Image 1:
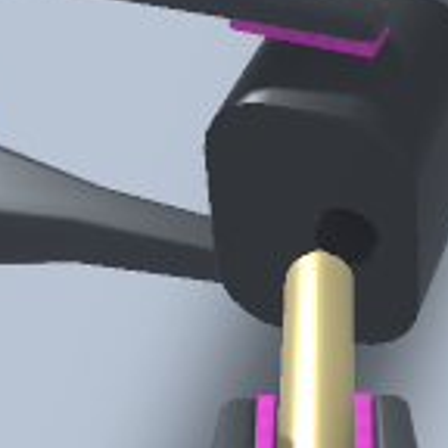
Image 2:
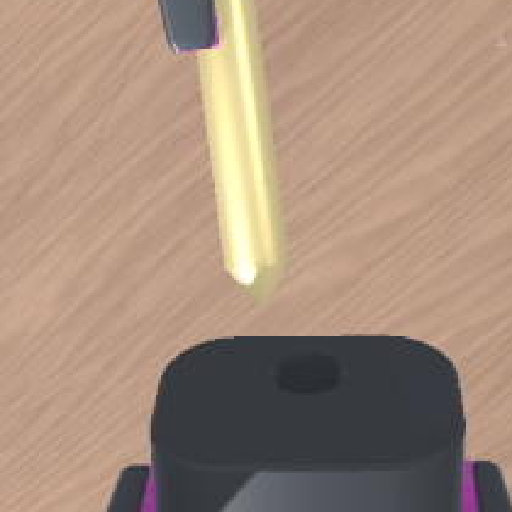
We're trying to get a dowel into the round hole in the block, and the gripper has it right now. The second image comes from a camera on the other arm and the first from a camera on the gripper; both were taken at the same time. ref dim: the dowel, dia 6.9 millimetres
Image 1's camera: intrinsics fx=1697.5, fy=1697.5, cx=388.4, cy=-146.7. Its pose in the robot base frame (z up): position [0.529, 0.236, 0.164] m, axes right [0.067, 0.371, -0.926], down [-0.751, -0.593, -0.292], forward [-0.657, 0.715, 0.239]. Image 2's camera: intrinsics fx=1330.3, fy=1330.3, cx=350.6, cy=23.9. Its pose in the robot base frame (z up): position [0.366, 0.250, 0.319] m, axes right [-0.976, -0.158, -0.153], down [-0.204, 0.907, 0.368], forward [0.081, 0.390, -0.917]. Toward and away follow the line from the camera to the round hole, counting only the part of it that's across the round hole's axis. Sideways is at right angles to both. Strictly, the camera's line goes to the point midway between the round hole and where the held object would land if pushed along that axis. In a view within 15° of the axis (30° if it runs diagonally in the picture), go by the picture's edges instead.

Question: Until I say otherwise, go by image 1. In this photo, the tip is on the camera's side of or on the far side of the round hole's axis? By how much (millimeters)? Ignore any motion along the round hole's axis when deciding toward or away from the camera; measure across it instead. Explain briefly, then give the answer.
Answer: Image 1: tip at x=319, y=257, round hole at x=346, y=236
Image 2: tip at x=262, y=300, round hole at x=308, y=373
Let g be the gap along the axis, d the offset away from image 1's camera, and s the offset to the right in image 1
s ≈ -1.6 mm
In image 1 it looks 3.1 mm out along the axis: 0.71 g + 0.7 d = 3.1
In image 2 it looks 7.6 mm out along the axis: 0.84 g - 0.21 d + 0.5 s = 7.6
Solving: g = 8.9 mm, d = -4.6 mm
Answer: Camera's side, 4.6 mm

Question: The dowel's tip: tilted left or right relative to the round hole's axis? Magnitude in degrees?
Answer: Left, 15°

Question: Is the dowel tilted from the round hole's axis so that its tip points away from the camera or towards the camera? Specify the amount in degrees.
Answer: Away, 14°
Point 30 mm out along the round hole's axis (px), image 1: x=246, y=444
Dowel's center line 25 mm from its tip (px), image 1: x=316, y=421
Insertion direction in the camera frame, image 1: [0.29, -0.47, 0.83]
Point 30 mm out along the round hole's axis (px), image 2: x=303, y=117
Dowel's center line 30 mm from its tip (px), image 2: x=225, y=22
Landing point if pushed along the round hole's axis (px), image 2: x=264, y=372
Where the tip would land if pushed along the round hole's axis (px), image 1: x=346, y=203
